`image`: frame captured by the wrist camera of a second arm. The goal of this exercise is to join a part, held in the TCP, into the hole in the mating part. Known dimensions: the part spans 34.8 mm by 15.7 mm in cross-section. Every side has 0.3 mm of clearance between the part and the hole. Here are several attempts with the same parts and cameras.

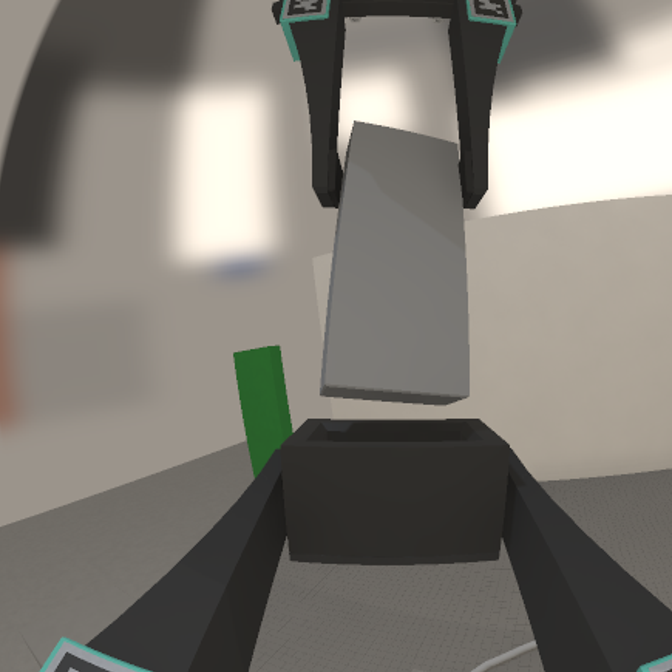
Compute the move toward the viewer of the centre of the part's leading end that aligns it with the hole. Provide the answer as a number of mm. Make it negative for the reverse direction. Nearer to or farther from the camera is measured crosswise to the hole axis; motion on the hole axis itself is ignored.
3
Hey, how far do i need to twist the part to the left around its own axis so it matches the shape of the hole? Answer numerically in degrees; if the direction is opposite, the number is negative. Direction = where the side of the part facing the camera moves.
14
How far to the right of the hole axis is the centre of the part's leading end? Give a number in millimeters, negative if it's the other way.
-1
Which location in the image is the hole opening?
(394, 431)

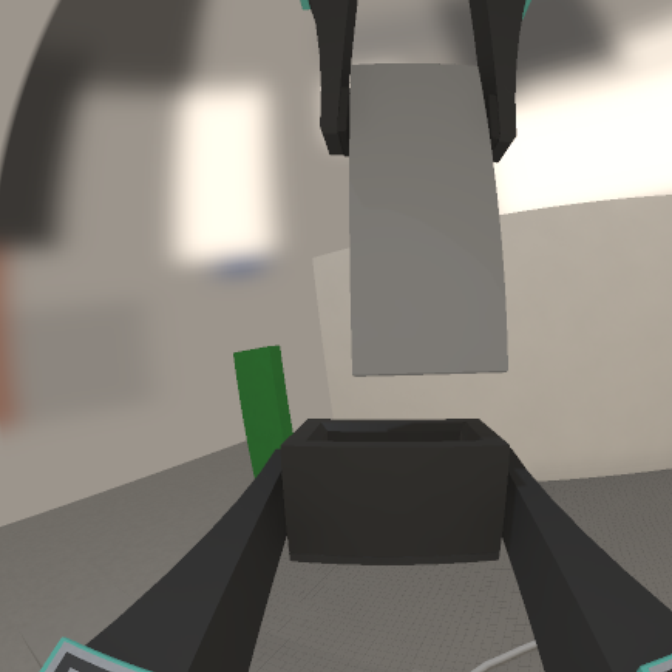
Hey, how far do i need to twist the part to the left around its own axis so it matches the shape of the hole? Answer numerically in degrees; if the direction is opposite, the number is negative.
-1
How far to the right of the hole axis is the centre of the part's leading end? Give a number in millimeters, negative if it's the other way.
8
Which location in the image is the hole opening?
(394, 431)

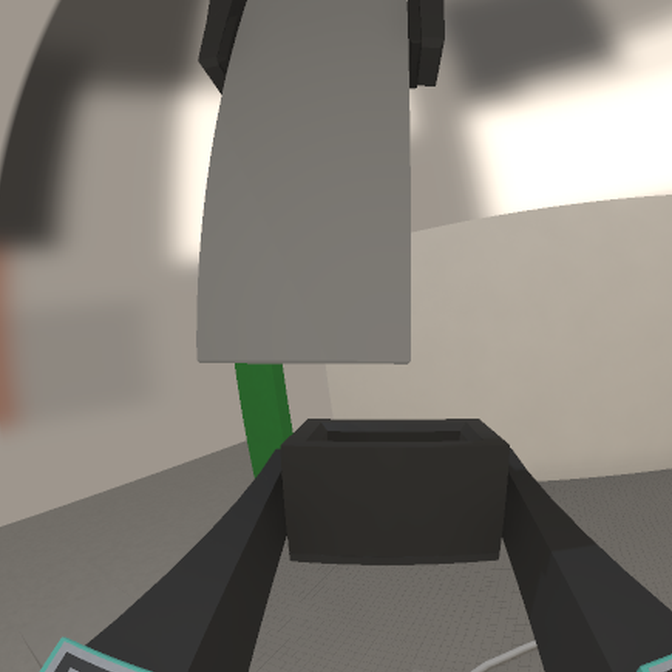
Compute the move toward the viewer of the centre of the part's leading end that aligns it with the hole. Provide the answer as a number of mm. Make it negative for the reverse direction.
-25
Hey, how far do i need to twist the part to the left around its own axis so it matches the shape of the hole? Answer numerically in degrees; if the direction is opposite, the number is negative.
0
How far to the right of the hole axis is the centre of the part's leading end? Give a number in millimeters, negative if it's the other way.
-18
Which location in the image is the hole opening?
(394, 431)

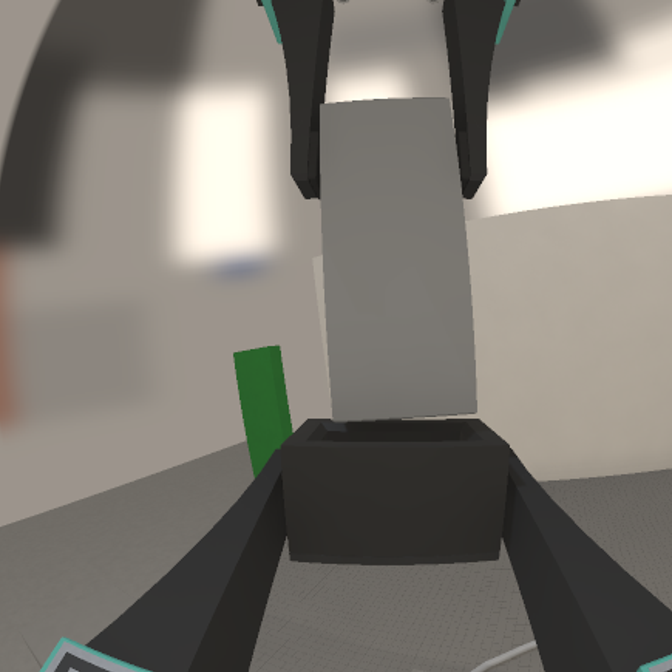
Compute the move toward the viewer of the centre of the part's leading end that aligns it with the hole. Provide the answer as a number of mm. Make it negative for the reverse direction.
6
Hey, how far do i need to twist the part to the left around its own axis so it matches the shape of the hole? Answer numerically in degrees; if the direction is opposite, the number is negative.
0
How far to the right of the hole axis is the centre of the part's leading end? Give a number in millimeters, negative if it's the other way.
2
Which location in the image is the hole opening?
(394, 431)

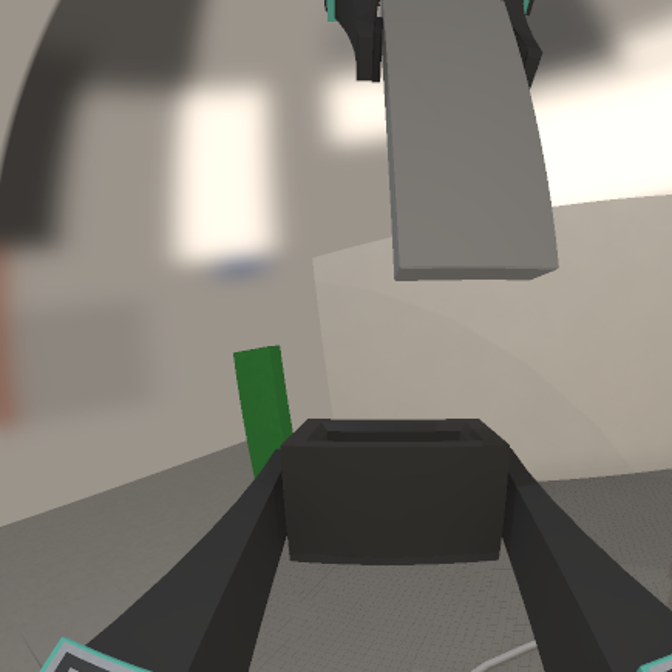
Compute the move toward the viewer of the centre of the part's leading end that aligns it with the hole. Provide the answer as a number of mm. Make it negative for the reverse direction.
-5
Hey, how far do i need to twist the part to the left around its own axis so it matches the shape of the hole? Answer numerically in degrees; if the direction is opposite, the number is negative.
3
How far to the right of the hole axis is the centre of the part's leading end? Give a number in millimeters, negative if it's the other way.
18
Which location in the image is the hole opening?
(394, 431)
